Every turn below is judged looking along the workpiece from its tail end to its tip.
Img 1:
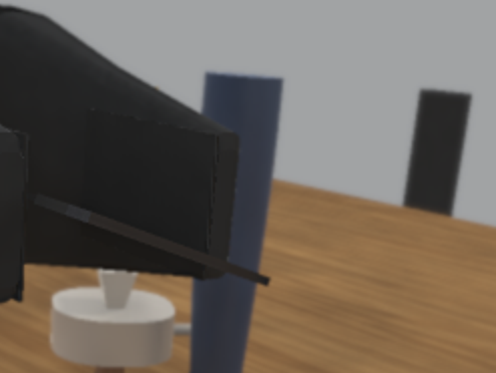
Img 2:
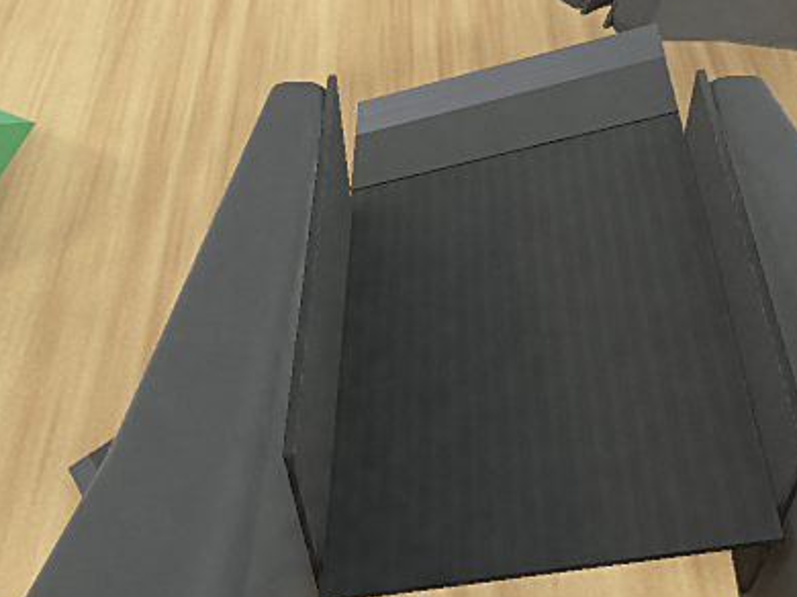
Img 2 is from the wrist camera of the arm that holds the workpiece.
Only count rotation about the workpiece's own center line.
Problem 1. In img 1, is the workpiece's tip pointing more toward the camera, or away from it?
Toward
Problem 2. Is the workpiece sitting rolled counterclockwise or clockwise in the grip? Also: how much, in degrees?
Counterclockwise, 19°
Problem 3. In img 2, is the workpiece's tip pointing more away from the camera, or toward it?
Away
